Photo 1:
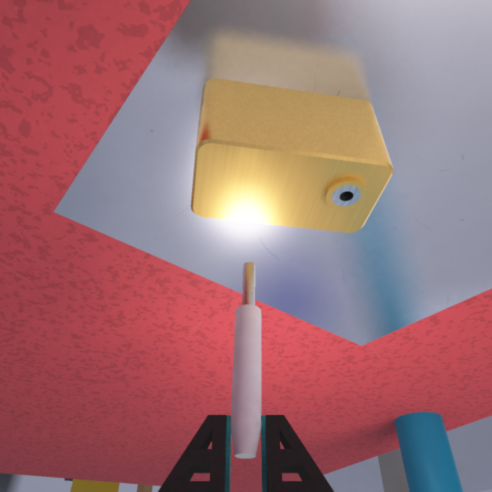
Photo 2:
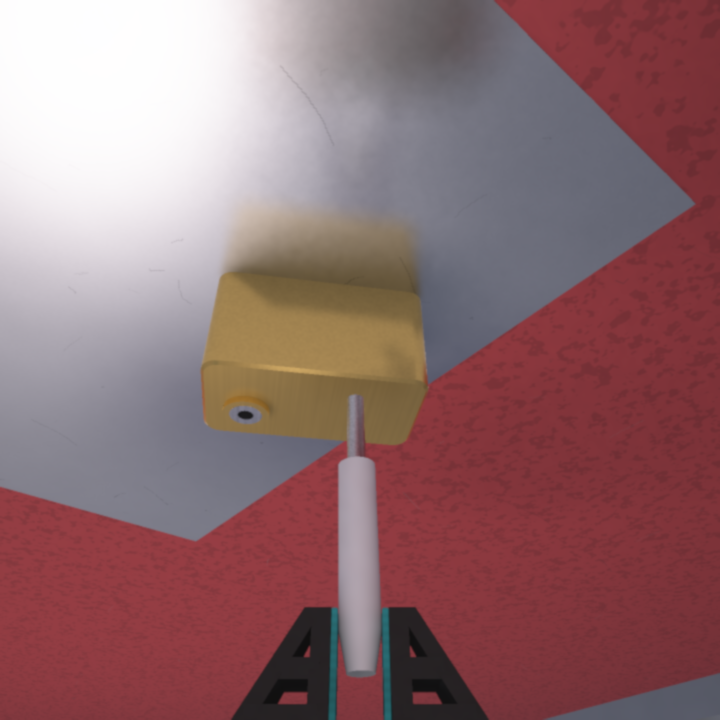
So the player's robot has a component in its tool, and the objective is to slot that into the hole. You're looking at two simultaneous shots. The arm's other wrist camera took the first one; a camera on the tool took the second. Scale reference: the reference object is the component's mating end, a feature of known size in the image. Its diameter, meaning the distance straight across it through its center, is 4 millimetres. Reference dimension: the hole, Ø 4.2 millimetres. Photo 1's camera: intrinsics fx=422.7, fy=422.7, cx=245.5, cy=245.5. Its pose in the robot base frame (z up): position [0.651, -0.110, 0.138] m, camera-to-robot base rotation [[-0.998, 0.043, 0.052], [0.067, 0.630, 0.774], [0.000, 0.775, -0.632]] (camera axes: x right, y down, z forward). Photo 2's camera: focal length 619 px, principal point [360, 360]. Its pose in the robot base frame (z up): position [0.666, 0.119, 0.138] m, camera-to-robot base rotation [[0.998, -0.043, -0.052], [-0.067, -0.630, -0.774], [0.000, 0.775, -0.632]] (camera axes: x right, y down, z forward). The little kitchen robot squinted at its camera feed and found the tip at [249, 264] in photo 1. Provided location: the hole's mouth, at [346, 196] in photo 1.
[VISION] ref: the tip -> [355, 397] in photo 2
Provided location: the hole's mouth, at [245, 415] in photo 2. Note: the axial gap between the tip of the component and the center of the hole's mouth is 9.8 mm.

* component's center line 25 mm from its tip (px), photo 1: [247, 331]
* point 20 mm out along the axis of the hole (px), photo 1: [357, 246]
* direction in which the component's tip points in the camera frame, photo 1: [0.02, -0.77, 0.63]
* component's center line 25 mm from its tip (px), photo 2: [357, 495]
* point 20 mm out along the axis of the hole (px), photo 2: [236, 481]
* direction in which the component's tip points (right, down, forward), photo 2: [-0.02, -0.78, 0.63]
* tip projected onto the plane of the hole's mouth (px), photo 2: [355, 364]
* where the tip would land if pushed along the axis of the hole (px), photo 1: [249, 241]
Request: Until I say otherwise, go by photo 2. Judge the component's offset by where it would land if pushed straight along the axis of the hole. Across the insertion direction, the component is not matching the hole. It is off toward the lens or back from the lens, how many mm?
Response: Toward the lens, 25.2 mm.
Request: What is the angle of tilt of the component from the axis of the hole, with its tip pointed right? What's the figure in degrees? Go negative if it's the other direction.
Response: -1
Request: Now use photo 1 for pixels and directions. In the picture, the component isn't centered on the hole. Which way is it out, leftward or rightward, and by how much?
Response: Leftward, 32.8 mm
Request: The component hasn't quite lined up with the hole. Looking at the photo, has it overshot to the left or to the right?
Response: It has overshot to the left.
